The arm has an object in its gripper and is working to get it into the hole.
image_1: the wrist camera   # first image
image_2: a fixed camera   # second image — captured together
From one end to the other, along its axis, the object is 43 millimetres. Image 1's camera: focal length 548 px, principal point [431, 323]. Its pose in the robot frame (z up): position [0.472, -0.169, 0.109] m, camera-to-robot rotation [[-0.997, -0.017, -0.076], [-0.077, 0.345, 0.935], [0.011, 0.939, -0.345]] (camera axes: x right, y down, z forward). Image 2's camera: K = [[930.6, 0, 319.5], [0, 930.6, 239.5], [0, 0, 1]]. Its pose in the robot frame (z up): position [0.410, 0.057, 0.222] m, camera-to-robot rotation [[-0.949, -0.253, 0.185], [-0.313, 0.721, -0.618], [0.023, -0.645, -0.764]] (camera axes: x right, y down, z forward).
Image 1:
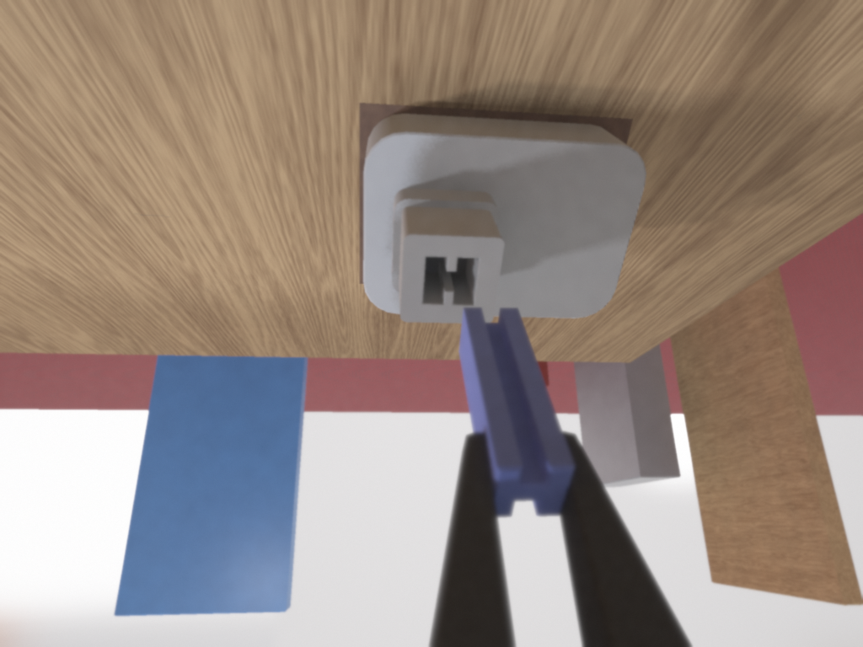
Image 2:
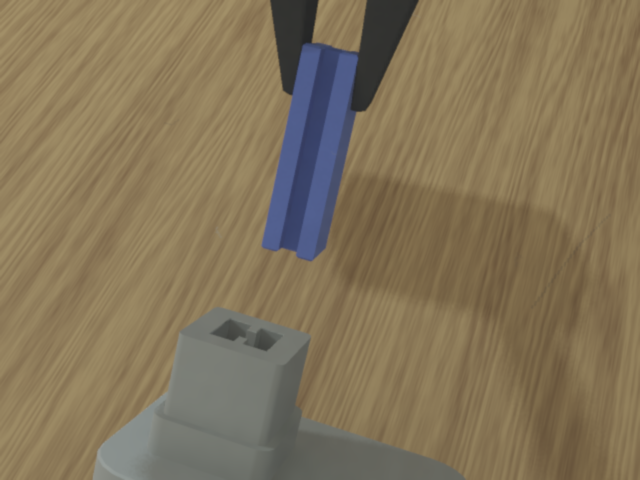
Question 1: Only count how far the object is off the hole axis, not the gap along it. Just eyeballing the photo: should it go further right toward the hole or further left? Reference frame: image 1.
It should go further left.
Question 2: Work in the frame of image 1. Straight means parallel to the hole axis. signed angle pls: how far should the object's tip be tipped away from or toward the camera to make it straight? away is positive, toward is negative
+2°
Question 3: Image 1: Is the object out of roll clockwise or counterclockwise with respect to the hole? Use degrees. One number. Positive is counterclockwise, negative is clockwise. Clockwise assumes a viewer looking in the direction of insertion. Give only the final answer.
1
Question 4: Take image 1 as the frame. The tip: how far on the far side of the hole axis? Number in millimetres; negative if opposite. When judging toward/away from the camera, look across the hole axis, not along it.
1.7
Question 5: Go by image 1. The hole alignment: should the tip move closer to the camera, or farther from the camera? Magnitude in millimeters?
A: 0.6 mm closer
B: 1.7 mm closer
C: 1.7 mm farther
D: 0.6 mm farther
B
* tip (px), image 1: [487, 328]
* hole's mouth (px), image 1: [450, 281]
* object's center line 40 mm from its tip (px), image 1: [526, 480]
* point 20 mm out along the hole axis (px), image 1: [459, 325]
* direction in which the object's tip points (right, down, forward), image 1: [-0.06, -0.56, 0.82]
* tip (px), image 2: [293, 249]
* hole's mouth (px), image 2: [248, 334]
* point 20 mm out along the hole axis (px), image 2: [267, 247]
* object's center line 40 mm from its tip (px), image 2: [334, 61]
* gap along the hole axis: 21.1 mm
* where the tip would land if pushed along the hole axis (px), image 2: [272, 341]
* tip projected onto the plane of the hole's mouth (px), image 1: [474, 282]
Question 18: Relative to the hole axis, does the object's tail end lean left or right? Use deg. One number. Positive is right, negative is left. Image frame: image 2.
0
